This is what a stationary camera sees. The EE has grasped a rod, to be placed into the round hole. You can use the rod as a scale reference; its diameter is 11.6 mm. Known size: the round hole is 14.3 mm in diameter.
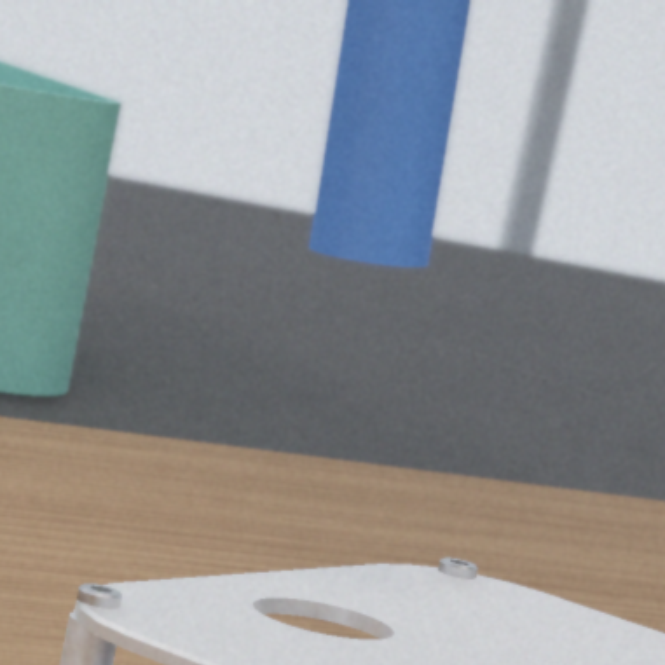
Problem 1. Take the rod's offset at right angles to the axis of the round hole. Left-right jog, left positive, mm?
-3.1 mm
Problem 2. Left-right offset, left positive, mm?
3.1 mm
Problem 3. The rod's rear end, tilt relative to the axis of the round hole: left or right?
left
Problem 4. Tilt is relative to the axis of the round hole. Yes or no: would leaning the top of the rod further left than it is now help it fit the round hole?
no
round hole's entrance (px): (323, 618)
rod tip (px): (368, 256)
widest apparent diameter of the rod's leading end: 120 px
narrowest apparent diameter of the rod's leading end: 13 px
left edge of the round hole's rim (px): (253, 603)
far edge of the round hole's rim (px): (326, 603)
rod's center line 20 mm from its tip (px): (401, 47)
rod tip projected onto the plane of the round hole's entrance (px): (293, 611)
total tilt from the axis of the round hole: 3 deg
